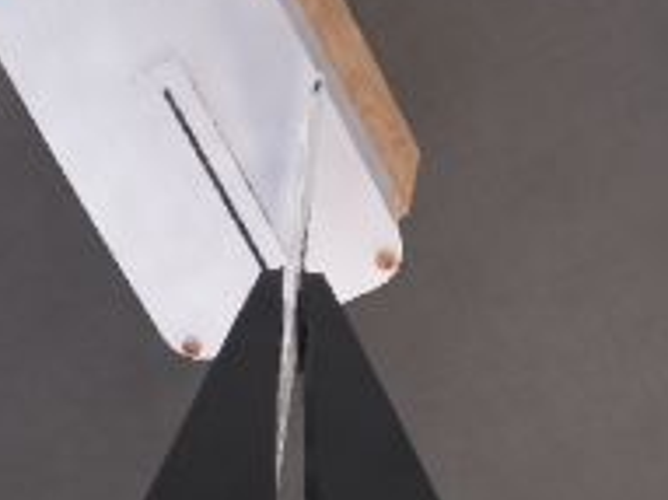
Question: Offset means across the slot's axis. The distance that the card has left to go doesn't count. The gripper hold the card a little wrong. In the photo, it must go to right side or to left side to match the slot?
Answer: Left side
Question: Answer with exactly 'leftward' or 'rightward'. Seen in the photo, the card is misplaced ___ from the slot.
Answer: rightward
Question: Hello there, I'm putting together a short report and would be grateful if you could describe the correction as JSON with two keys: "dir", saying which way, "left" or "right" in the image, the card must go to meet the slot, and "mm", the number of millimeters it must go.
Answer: {"dir": "left", "mm": 19}
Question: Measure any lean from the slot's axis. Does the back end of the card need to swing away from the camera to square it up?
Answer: Yes
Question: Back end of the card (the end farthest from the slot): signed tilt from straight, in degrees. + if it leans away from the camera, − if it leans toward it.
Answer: -6°
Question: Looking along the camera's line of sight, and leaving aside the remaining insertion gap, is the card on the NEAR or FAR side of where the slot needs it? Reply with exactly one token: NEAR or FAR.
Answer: NEAR
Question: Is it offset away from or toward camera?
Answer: Toward
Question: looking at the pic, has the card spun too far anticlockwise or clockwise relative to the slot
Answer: clockwise
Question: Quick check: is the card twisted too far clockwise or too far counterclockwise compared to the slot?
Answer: clockwise
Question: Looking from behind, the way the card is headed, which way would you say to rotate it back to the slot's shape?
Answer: Counterclockwise.
